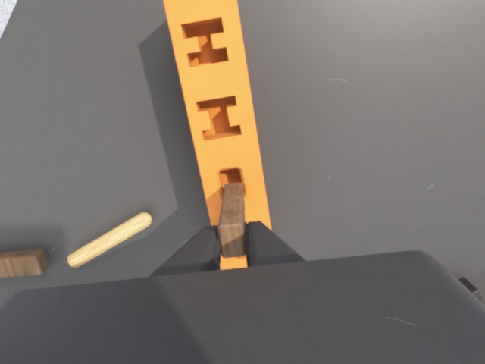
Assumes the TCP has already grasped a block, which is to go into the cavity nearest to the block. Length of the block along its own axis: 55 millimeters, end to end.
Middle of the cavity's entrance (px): [231, 184]
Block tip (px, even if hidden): [234, 195]
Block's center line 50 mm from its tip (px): [232, 236]
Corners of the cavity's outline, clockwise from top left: [217, 171], [239, 168], [244, 196], [223, 200]
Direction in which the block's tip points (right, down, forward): [-0.01, -0.31, 0.95]
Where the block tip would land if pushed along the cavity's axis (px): [234, 194]
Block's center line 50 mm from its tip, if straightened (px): [234, 238]
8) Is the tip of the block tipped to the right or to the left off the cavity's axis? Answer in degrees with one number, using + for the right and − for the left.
+1
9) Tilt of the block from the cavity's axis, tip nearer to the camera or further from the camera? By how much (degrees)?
Further, 1°
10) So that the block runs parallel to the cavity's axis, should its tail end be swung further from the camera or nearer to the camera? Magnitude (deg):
Further, 1°
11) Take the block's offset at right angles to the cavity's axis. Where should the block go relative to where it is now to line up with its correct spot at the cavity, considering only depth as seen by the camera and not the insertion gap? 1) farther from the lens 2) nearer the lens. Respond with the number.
2
